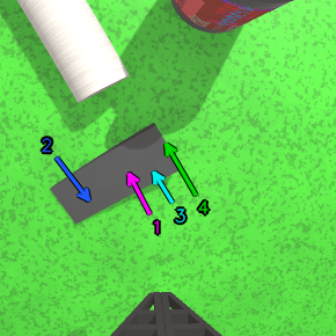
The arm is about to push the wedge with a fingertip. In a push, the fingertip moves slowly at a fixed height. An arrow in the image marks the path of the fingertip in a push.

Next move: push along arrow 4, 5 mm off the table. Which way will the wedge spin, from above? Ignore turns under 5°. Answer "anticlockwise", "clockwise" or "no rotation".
anticlockwise
